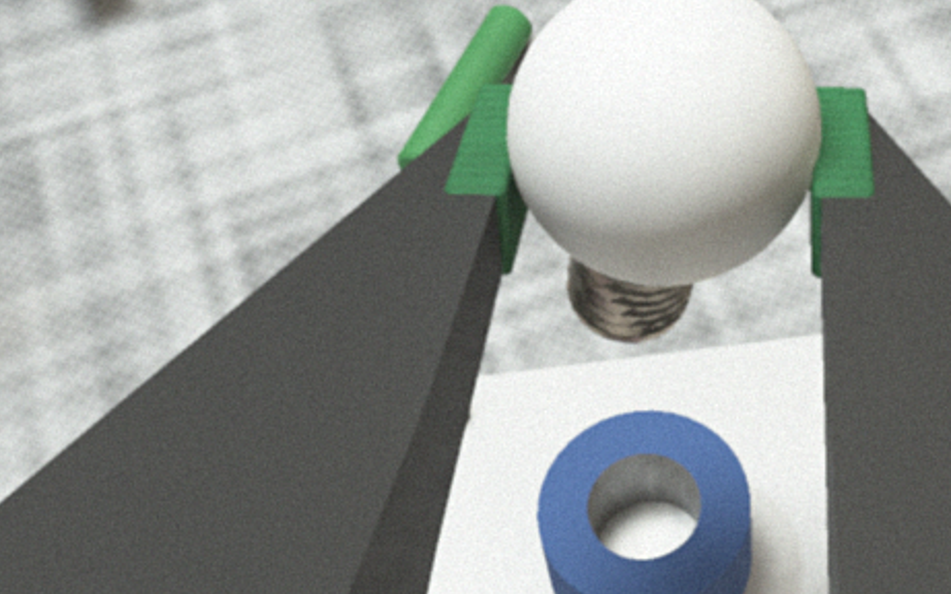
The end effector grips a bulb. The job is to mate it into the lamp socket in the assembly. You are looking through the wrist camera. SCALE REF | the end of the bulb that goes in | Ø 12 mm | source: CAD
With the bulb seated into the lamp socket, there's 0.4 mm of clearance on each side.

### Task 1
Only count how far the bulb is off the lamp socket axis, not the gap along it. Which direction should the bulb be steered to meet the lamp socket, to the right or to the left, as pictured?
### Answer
It should be steered to the left.

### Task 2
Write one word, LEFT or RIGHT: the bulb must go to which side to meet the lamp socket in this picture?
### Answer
LEFT

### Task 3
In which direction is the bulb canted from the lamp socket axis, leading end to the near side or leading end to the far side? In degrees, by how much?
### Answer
6° to the far side

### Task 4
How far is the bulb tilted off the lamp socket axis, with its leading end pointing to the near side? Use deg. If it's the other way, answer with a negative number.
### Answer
-6

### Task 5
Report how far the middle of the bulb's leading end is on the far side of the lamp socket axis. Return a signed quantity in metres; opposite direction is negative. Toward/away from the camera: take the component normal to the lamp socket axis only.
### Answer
0.0003

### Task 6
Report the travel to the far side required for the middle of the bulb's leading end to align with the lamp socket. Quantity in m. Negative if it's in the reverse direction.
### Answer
-0.0003

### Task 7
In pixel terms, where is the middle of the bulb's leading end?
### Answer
(627, 290)

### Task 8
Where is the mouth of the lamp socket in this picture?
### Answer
(644, 504)

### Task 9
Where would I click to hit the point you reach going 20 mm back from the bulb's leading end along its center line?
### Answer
(654, 175)

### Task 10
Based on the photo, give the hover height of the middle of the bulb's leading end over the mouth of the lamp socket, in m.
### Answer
0.0427

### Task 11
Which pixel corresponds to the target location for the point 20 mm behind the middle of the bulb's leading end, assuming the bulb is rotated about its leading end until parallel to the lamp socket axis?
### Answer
(612, 159)

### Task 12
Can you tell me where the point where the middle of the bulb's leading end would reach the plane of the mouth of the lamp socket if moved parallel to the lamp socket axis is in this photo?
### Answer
(652, 501)
